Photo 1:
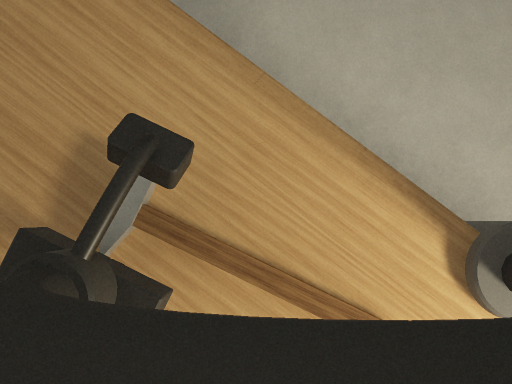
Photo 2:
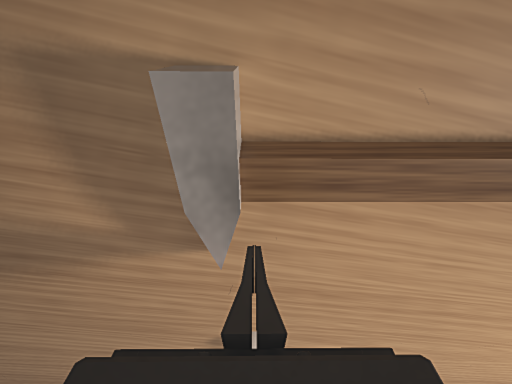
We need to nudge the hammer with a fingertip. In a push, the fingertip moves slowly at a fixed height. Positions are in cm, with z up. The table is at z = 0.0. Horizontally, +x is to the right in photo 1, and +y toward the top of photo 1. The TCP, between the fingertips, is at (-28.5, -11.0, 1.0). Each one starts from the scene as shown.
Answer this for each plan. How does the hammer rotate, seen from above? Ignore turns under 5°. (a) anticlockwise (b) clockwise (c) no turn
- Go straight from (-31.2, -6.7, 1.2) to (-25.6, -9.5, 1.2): a
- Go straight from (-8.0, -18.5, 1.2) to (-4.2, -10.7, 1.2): a
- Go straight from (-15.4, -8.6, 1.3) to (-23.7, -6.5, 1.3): b
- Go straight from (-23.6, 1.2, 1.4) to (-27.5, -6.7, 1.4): a
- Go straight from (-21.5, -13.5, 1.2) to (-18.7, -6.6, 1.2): a
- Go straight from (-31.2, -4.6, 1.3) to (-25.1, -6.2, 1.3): c
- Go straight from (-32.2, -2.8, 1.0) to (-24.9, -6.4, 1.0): c
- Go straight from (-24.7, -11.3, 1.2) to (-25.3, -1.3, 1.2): a
